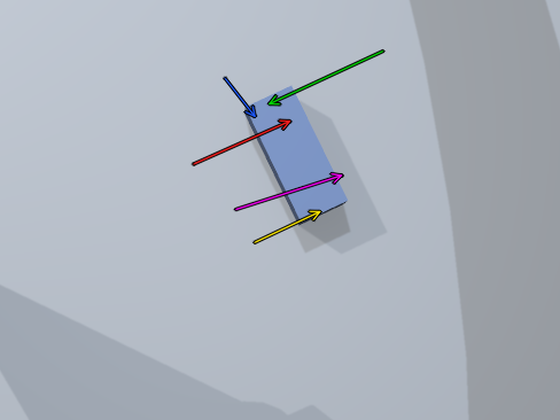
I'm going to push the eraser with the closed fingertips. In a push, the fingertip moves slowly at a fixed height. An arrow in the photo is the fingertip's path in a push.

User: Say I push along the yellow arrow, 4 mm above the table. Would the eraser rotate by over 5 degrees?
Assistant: Yes
